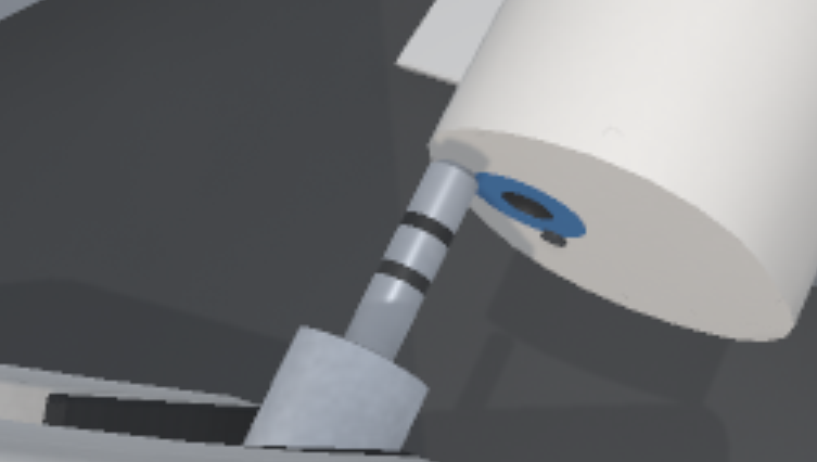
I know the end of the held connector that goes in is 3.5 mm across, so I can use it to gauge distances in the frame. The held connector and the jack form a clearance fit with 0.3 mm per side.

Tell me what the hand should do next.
Shift the held connector 5 mm right and 8 mm away from the camera. Then push it straight in.
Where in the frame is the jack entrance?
x=527, y=205
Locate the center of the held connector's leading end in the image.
x=457, y=168
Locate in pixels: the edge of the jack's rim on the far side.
x=523, y=212
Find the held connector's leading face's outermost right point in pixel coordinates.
x=474, y=176
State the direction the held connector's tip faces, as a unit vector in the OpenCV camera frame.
[0.41, -0.90, 0.14]
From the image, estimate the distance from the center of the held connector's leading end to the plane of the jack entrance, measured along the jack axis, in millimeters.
2
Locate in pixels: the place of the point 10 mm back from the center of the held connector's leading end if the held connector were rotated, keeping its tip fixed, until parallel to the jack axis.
x=390, y=303
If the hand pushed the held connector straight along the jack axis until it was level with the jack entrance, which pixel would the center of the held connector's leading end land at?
x=471, y=140
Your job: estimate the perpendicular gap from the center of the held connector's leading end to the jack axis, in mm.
9
